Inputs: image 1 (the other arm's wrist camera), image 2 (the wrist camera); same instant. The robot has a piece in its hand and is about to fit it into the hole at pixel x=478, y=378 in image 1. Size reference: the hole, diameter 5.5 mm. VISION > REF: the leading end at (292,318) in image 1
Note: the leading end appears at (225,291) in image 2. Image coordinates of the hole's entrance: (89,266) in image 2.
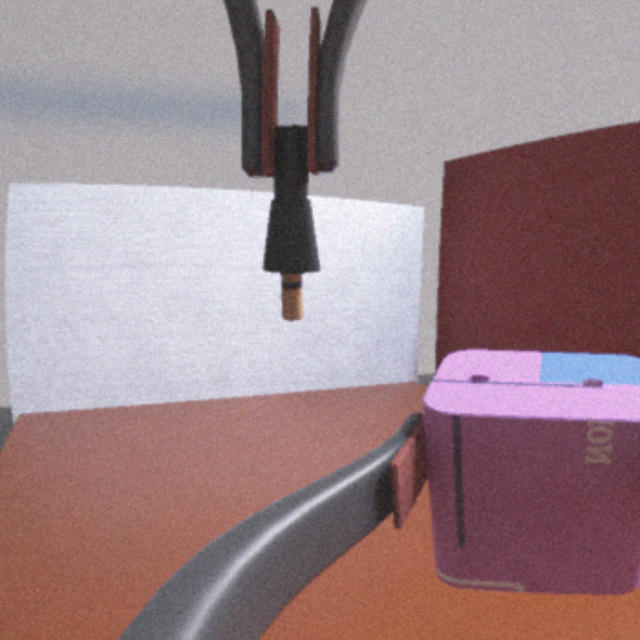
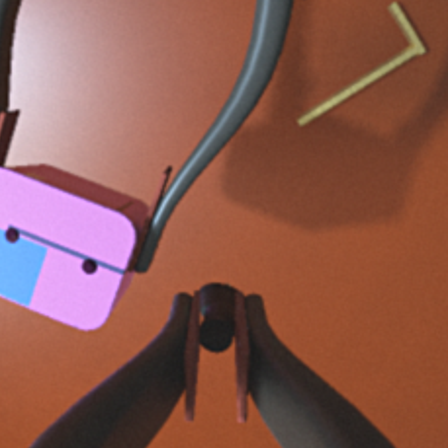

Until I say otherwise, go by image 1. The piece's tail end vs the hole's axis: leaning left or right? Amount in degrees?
right, 3°
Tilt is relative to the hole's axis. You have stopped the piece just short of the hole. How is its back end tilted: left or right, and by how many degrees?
Right, 3°
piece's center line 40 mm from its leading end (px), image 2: (217,330)
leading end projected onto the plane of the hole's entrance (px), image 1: (301,389)
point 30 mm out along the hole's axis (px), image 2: (67,286)
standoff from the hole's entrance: 18.1 mm
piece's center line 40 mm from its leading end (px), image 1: (292,145)
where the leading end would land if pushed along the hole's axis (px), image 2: (225,278)
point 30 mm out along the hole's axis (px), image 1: (478,259)
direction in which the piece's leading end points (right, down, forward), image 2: [0.08, -0.10, 0.99]
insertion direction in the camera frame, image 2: [0.03, -0.10, 0.99]
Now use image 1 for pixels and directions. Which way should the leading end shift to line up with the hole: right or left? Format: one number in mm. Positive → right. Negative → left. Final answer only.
44.4
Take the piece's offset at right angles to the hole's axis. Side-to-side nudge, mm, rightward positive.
44.4 mm
